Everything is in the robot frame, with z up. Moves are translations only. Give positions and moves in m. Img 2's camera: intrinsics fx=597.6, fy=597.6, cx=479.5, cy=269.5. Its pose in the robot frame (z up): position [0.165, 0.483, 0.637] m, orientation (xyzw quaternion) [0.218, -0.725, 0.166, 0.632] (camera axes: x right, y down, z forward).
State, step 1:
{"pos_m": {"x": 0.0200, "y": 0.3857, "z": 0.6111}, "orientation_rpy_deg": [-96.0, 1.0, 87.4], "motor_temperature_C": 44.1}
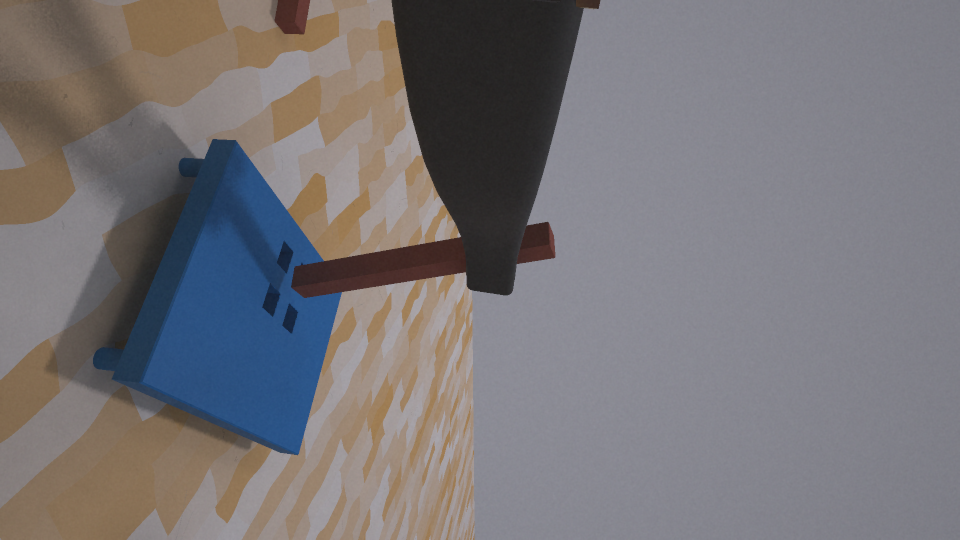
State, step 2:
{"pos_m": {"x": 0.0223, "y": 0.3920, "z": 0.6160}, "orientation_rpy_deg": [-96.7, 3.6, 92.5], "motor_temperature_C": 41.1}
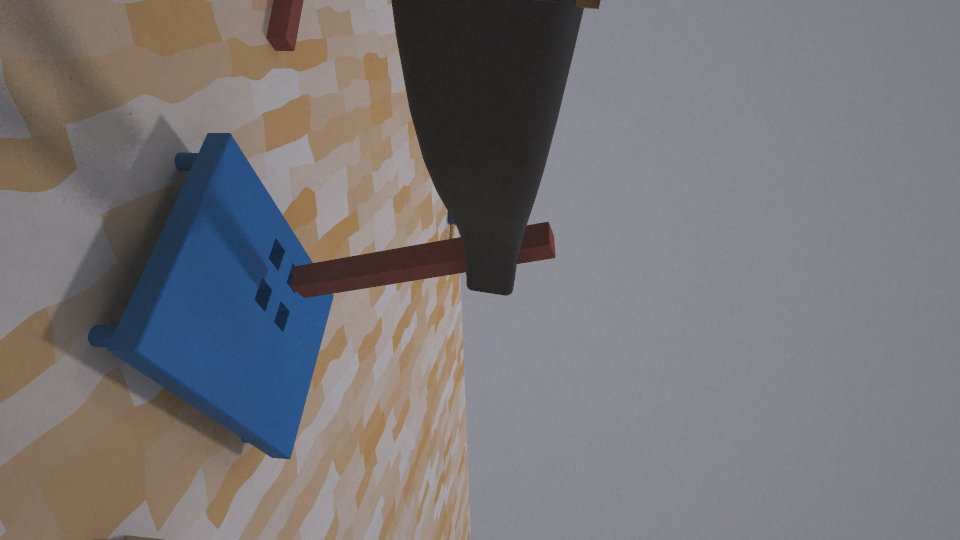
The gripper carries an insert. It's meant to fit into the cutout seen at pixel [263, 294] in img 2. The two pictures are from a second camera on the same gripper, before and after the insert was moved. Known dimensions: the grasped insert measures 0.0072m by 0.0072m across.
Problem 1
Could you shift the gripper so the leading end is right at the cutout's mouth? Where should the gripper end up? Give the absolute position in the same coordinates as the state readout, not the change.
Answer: {"x": 0.0219, "y": 0.3965, "z": 0.6059}
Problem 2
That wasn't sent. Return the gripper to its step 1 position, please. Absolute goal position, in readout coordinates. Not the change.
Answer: {"x": 0.0200, "y": 0.3857, "z": 0.6111}
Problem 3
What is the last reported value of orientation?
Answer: [-96.7, 3.6, 92.5]
